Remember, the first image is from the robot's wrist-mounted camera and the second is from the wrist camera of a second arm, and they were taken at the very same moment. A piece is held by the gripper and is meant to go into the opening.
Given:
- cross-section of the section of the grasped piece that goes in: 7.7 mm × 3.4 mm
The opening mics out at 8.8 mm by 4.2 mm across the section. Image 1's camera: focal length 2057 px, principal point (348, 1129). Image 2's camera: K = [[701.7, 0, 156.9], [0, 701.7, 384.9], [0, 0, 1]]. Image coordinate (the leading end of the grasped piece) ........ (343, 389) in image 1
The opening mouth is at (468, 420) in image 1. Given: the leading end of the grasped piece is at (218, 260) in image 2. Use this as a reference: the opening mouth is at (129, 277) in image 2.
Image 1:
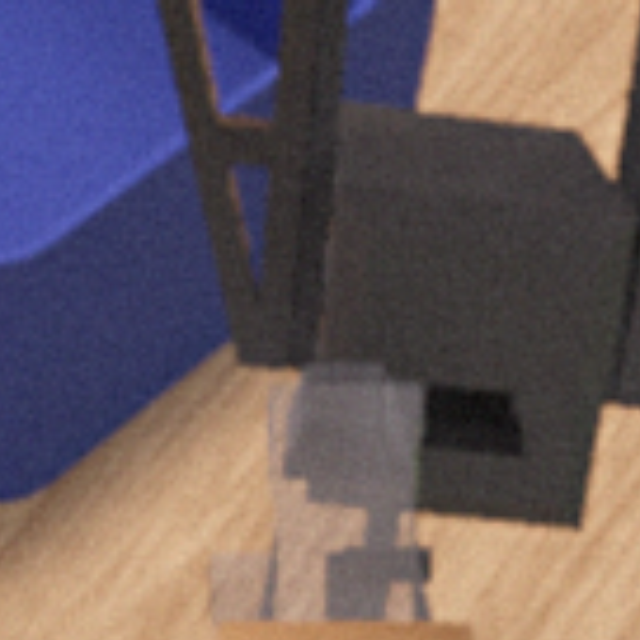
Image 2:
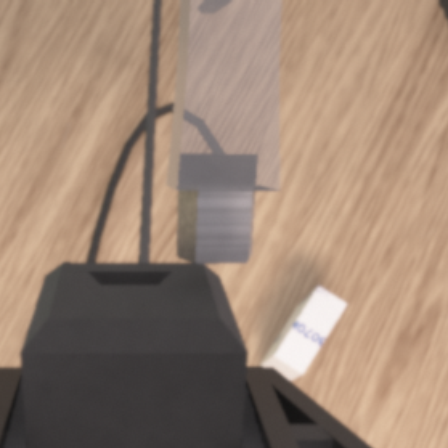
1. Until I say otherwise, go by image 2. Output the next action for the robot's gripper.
Swing the piece's tail end 7° closer to the camera, pivoting on its tip. Roll it 6° clockwise, as seen from its tail end. Shift the piece 9 mm left and 1 mm farther from the camera. Then guide it straight in.
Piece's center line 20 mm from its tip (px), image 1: (344, 527)
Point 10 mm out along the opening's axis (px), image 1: (478, 465)
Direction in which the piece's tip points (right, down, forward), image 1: [0.00, -0.67, 0.74]
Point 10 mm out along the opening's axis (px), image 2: (129, 175)
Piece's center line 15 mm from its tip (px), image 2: (225, 93)
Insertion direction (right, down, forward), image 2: [-0.02, 0.89, 0.46]
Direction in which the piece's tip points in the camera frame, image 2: [-0.01, 0.94, 0.34]
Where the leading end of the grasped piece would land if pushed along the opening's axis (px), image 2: (216, 283)
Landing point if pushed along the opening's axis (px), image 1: (343, 379)
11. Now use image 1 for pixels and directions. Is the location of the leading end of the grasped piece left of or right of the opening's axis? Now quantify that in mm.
8 mm left
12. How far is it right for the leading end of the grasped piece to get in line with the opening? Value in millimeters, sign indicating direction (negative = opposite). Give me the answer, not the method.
+8
